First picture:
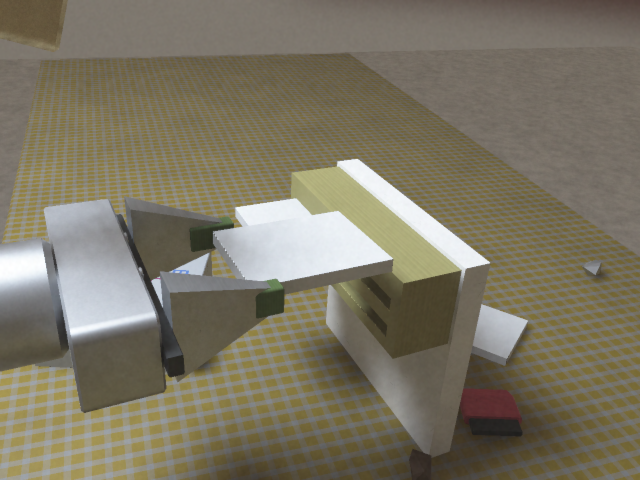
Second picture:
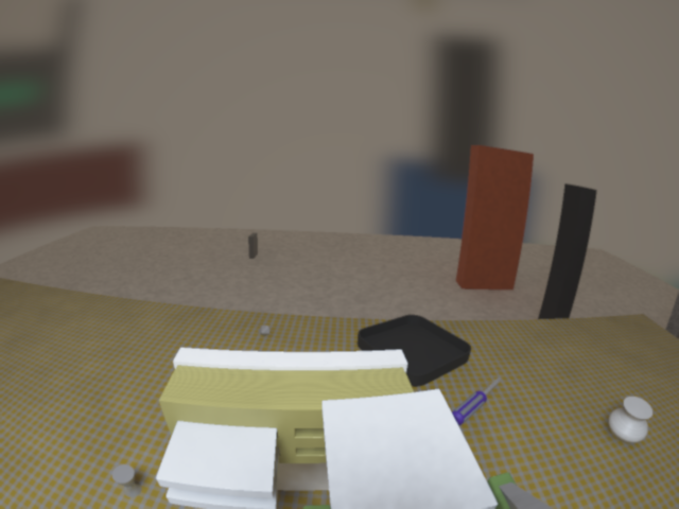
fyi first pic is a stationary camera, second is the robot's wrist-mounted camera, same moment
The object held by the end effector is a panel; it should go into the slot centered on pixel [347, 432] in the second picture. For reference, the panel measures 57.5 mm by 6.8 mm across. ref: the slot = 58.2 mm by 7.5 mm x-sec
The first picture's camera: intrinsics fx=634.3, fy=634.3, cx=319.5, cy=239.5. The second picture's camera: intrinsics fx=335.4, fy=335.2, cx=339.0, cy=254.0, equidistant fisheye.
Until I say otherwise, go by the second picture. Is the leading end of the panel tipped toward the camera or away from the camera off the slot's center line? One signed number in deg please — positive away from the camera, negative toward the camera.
0.0

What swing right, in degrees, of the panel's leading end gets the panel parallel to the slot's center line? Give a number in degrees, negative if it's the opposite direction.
0.0

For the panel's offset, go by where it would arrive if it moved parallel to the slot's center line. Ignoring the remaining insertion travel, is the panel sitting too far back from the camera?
No.

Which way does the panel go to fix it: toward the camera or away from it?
Away from the camera, 29.2 mm.

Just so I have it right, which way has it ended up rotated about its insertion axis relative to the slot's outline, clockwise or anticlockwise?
Anticlockwise

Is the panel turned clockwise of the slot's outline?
No.
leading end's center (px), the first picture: (363, 239)
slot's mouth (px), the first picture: (363, 276)
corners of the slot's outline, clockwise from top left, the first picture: (340, 245), (390, 298), (389, 310), (339, 256)
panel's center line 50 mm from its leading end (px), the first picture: (271, 256)
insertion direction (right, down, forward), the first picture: [0.91, -0.16, 0.39]
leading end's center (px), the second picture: (382, 401)
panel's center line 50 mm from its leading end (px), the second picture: (406, 484)
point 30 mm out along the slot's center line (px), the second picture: (353, 474)
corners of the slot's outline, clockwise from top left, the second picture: (294, 428), (398, 424), (396, 432), (295, 437)
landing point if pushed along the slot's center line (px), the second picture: (378, 387)
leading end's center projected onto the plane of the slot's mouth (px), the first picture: (381, 235)

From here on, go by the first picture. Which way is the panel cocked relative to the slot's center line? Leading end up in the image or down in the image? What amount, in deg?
0.0°
